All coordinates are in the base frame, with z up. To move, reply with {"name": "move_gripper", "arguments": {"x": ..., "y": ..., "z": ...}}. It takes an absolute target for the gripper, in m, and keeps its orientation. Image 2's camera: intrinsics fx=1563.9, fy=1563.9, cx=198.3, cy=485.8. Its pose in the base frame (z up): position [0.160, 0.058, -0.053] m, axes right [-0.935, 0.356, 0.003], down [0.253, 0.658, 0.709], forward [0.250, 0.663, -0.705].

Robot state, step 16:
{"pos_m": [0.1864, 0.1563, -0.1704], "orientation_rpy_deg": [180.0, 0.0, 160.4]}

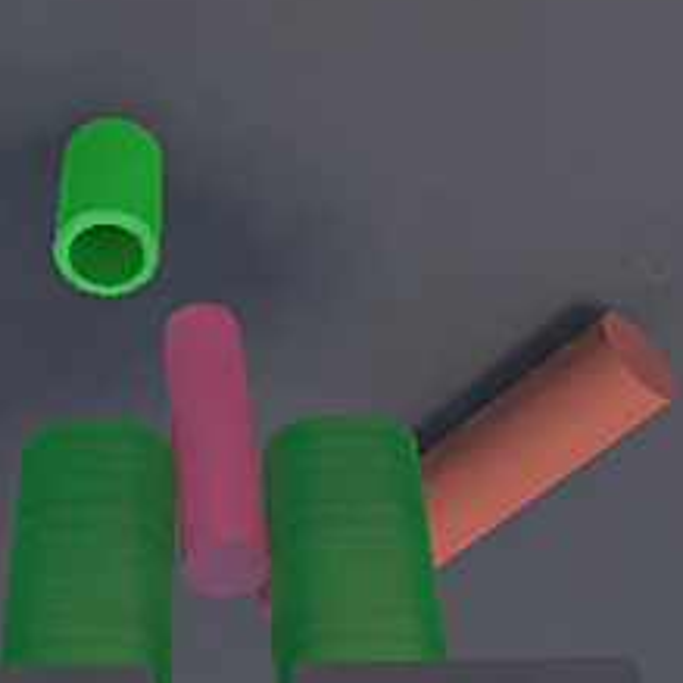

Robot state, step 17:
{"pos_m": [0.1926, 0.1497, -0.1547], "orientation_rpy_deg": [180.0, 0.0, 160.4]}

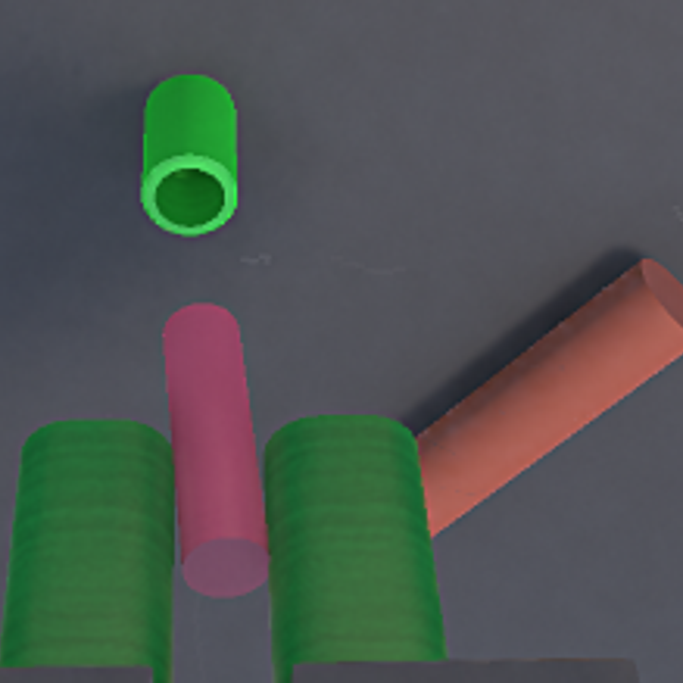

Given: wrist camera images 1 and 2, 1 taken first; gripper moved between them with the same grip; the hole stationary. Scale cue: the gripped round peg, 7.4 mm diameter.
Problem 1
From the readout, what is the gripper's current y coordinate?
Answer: 0.1497 m
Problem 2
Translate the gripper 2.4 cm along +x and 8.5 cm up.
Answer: {"name": "move_gripper", "arguments": {"x": 0.2166, "y": 0.1497, "z": -0.0697}}
